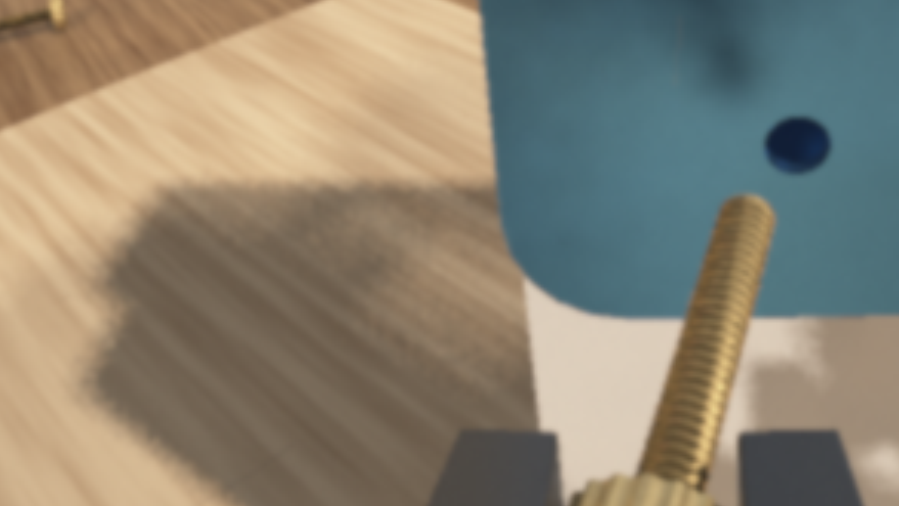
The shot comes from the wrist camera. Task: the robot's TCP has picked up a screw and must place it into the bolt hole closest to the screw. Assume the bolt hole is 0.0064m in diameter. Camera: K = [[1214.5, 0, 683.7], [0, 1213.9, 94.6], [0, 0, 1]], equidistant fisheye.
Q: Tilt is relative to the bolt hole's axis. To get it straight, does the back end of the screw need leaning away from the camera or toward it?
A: Toward the camera

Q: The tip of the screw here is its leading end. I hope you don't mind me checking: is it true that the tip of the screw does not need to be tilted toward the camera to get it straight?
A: Yes

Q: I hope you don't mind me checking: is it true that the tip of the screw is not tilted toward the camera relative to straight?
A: No

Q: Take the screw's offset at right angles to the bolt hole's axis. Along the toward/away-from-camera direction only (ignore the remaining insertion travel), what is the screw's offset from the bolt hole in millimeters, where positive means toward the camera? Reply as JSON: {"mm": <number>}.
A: {"mm": 1.3}

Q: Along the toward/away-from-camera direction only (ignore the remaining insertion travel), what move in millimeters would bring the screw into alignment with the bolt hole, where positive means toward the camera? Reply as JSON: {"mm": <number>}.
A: {"mm": -1.3}

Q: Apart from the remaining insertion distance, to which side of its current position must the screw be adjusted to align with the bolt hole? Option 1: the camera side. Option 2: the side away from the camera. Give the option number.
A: 2

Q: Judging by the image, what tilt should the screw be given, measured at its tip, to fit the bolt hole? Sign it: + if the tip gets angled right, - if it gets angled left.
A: -13°

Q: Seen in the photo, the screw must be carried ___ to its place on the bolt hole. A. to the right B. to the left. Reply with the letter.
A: A

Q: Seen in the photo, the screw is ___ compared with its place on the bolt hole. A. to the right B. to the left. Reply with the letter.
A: B

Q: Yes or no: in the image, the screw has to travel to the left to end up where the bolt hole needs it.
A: No
